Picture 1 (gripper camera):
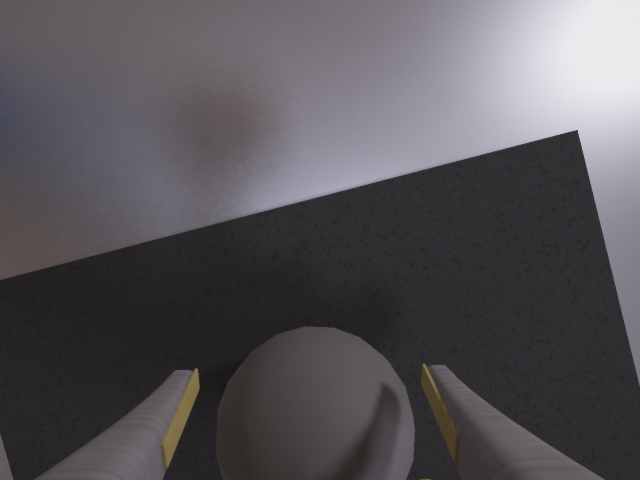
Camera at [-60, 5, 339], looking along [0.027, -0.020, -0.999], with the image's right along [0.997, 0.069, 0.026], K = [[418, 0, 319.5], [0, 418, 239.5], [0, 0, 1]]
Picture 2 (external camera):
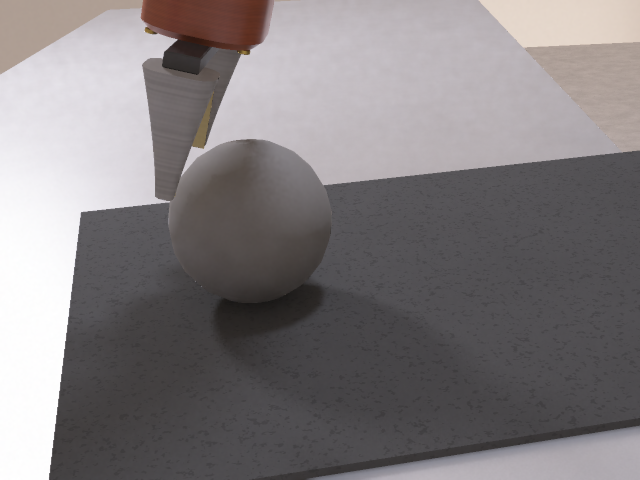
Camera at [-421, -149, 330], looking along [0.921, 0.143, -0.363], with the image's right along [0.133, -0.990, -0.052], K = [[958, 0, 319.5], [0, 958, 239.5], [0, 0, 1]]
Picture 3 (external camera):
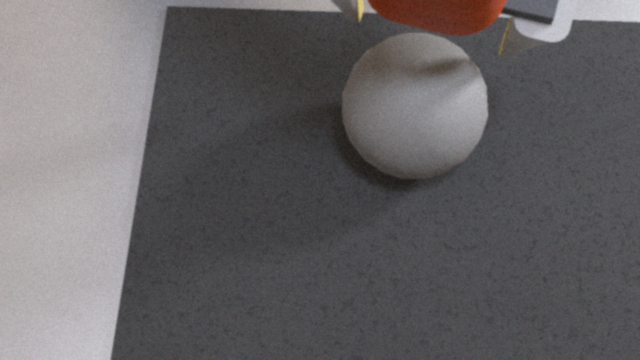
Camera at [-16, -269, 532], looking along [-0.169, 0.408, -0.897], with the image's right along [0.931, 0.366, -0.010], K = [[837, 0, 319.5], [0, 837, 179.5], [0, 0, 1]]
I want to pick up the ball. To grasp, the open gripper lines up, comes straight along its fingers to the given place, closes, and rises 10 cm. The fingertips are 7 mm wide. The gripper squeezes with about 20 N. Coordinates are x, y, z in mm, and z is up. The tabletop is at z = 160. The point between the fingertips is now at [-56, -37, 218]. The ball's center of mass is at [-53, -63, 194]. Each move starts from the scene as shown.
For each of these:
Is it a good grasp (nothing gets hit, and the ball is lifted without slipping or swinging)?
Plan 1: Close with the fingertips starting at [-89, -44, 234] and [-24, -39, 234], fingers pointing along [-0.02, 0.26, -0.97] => No.
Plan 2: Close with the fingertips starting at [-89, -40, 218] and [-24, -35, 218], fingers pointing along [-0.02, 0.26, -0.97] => No.
